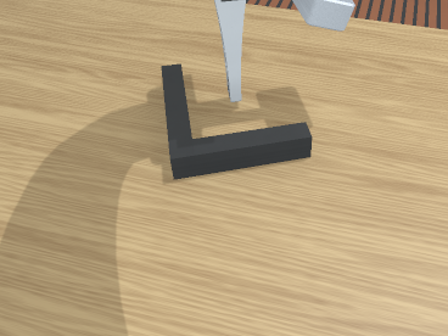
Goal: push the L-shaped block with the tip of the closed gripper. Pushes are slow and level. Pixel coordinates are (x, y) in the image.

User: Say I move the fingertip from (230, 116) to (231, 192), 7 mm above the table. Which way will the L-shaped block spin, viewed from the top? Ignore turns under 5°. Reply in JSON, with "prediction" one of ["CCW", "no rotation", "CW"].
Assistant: {"prediction": "CW"}

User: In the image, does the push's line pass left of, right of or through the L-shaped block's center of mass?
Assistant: Right of it

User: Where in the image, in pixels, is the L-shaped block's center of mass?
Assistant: (208, 129)
